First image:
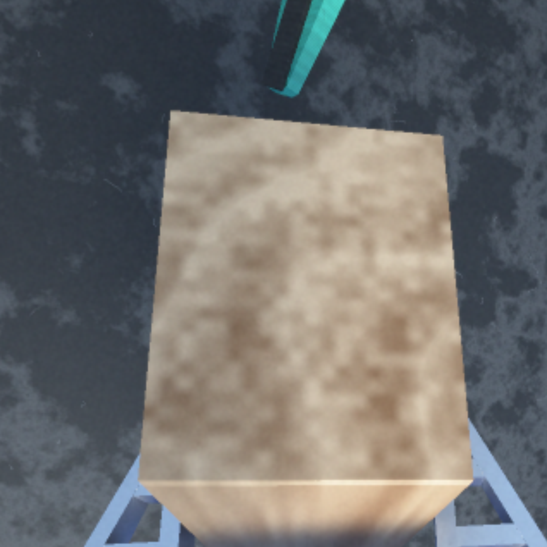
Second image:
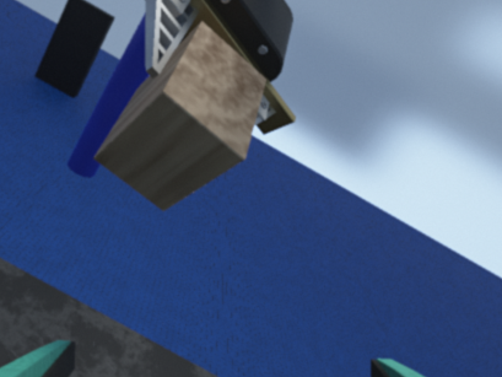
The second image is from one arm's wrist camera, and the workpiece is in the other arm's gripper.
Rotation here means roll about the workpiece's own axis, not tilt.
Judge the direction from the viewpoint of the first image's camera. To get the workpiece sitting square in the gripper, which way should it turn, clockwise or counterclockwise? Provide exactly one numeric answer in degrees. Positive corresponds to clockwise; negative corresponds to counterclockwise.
-11.3

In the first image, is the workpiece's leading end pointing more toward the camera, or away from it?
Away
